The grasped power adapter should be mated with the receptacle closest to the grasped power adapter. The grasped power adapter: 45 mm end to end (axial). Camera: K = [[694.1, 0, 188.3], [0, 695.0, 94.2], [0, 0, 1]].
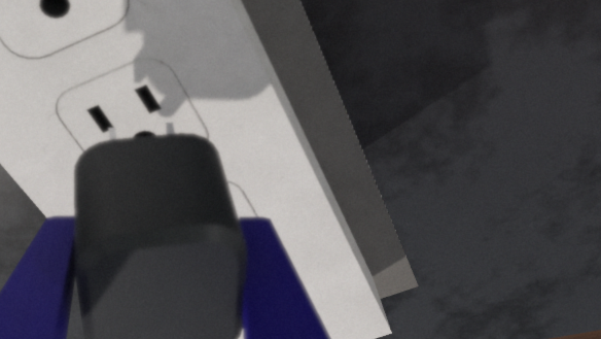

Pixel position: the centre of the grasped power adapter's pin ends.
x=142, y=153
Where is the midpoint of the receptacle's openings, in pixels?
x=134, y=124
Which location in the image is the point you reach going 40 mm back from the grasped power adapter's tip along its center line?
x=162, y=290
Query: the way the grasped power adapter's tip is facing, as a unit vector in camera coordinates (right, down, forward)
[-0.15, -0.55, 0.82]
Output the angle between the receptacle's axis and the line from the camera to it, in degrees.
38.3 degrees
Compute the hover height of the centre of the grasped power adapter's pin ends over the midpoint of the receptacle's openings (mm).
11.3 mm
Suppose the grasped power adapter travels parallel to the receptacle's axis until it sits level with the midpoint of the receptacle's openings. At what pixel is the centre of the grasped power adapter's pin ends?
x=141, y=122
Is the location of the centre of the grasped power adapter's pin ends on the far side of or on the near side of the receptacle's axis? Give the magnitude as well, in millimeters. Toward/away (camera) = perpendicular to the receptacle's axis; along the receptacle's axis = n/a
near side, 0.4 mm
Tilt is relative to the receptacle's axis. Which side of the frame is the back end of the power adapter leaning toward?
Right
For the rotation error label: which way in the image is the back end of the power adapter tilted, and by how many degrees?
Right, 4.6°
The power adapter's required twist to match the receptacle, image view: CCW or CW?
CCW
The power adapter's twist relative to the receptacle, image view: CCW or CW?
CW
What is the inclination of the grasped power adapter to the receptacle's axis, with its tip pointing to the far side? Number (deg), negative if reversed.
+2.4
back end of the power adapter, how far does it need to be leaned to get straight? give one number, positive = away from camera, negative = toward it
+2.4°
